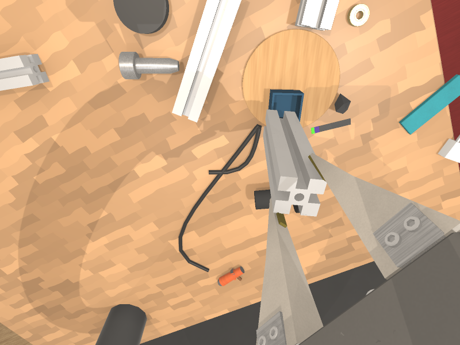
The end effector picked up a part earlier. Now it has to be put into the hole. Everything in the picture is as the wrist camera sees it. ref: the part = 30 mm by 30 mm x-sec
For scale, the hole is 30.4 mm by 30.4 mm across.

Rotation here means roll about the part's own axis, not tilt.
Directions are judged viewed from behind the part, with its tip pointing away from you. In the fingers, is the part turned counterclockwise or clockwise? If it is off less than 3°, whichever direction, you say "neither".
counterclockwise
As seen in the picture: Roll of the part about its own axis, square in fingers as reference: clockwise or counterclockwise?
counterclockwise
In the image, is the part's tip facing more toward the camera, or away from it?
away
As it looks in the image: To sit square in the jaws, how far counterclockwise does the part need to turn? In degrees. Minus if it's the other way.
-31
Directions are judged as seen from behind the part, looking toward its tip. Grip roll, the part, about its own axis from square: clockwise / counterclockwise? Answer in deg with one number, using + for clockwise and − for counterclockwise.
-31
